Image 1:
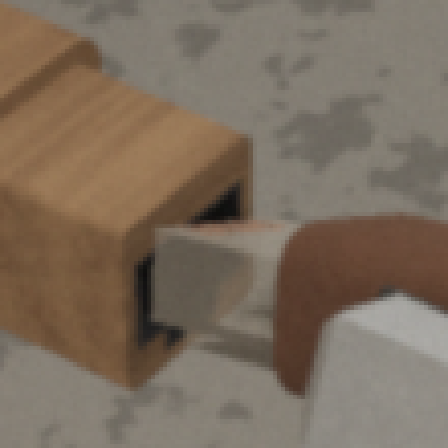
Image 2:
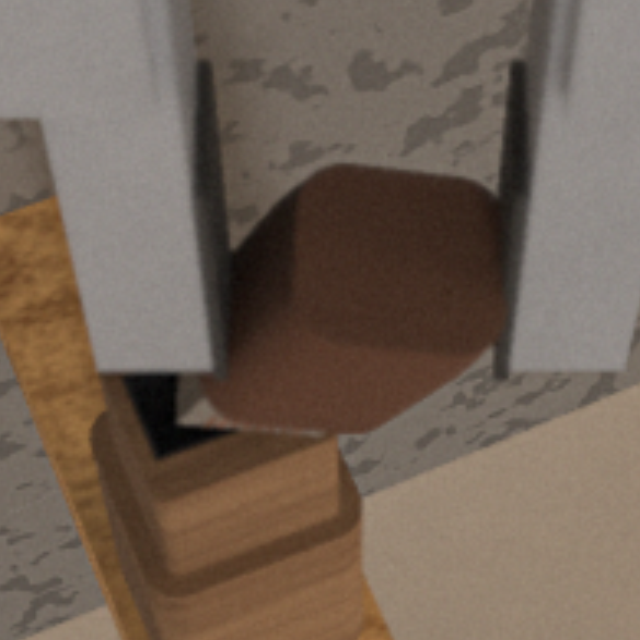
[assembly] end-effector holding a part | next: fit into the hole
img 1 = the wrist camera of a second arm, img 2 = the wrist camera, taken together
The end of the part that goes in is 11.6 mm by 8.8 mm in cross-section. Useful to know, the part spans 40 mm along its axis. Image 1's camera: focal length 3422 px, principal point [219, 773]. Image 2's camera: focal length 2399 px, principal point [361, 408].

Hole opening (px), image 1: [190, 264]
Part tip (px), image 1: [212, 267]
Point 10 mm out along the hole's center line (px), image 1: [297, 313]
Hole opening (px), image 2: [215, 390]
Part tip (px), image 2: [250, 389]
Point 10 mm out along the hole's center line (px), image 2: [207, 334]
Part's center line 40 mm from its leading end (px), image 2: [401, 260]
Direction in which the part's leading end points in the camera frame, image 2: [-0.28, 0.19, 0.94]
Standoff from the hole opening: 3.8 mm
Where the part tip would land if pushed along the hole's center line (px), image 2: [252, 409]
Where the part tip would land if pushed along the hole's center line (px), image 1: [171, 249]
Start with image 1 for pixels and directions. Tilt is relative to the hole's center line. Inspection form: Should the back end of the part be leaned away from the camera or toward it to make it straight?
The back end should be leaned 20° away from the camera.
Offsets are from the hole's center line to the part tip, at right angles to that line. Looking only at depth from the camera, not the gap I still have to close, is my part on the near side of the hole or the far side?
It's on the near side.
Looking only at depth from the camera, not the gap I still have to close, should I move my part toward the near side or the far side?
Toward the far side.
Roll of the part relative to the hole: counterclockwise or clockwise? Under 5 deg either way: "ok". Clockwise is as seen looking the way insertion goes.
Clockwise
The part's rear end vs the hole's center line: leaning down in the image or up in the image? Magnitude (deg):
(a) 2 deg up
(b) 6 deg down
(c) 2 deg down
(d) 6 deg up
d
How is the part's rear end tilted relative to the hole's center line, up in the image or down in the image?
Up
